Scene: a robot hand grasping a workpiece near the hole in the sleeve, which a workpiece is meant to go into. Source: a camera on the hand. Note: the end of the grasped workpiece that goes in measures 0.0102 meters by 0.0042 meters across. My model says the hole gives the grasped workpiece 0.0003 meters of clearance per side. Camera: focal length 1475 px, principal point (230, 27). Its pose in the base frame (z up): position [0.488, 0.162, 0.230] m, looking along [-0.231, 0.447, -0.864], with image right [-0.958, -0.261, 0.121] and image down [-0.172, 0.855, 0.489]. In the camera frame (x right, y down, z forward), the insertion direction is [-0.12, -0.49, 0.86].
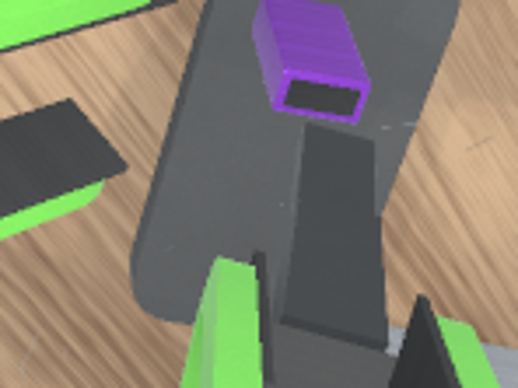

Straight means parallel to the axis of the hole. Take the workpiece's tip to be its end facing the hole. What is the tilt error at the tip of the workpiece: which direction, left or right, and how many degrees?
Right, 12°

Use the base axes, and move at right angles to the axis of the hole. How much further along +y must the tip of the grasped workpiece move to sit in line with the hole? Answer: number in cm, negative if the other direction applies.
0.0

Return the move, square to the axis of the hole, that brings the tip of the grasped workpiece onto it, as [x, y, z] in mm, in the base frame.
[0.0, -0.3, 0.0]

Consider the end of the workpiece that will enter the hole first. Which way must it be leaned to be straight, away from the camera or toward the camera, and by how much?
Toward the camera, 4°

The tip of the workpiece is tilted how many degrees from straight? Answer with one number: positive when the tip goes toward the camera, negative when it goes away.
-4°

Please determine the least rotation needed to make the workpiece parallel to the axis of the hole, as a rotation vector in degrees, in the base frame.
[3, -12, 0]

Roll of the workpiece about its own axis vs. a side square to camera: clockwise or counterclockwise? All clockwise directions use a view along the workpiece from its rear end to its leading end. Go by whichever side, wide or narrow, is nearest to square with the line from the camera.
Clockwise

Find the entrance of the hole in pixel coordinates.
(322, 98)

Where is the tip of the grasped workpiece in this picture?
(336, 142)

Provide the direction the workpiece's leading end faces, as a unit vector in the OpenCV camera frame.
[0.09, -0.49, 0.87]

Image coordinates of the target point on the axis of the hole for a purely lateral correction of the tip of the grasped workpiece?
(336, 141)

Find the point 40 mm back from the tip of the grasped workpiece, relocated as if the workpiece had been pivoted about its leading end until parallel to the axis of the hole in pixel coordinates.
(400, 337)

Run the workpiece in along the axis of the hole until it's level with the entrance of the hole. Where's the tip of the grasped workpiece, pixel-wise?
(321, 99)

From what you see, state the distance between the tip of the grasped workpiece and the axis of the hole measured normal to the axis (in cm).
0.0 cm
